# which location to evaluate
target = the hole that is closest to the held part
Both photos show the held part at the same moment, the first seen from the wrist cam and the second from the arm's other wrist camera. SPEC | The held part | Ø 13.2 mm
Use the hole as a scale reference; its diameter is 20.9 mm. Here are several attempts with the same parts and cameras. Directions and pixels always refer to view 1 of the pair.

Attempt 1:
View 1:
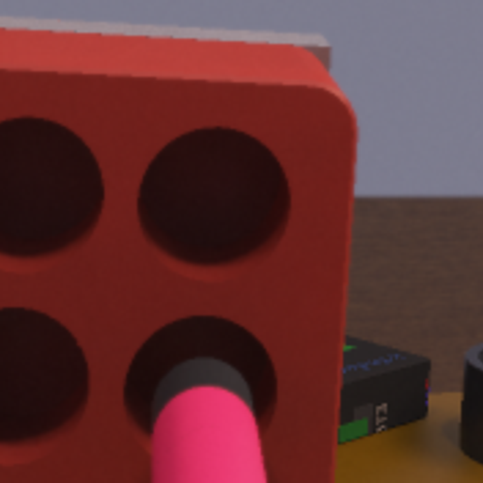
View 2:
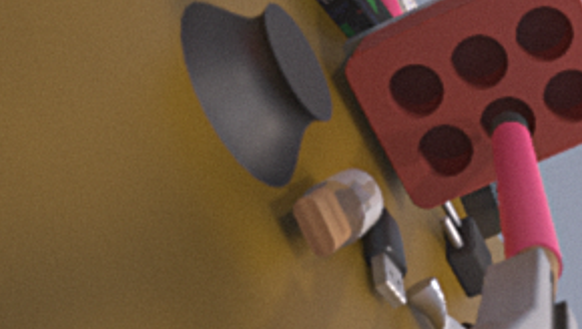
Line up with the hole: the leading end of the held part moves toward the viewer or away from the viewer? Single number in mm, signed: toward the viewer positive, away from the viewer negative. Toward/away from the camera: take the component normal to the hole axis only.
0.0

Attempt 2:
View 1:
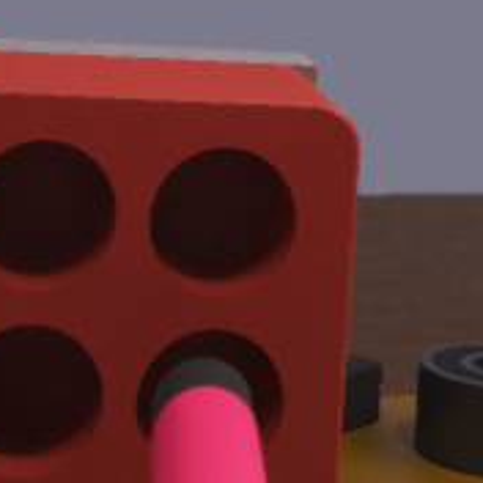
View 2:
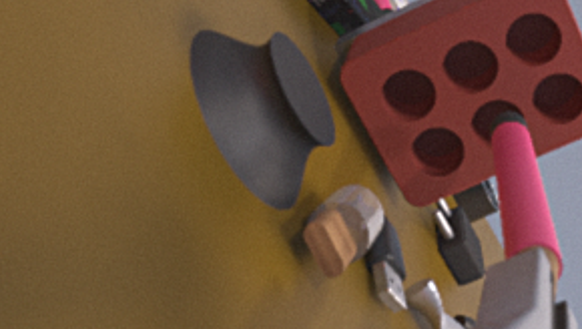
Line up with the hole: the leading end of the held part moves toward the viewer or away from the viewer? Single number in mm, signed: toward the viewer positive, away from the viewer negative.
-5.0
